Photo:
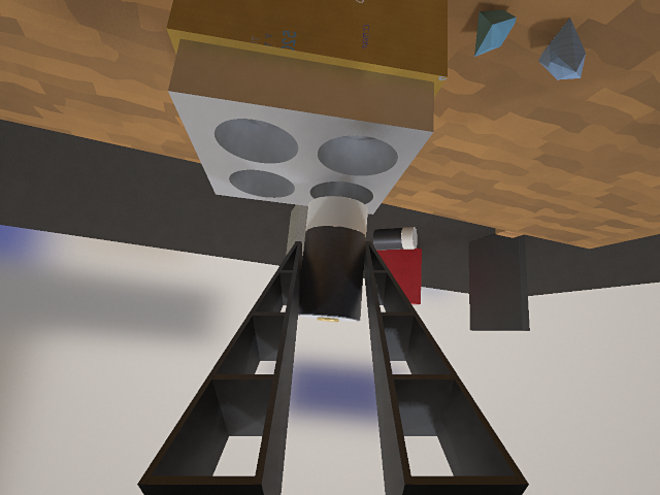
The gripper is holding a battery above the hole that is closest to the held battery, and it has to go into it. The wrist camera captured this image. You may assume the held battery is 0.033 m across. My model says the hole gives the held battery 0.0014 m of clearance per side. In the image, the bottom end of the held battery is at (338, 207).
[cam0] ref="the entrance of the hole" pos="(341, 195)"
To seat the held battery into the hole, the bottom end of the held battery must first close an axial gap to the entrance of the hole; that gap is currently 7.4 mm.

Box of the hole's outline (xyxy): [310, 181, 373, 207]
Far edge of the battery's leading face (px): (337, 217)
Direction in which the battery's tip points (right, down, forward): [0.09, -0.96, 0.26]
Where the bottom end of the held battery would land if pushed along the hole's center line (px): (339, 195)
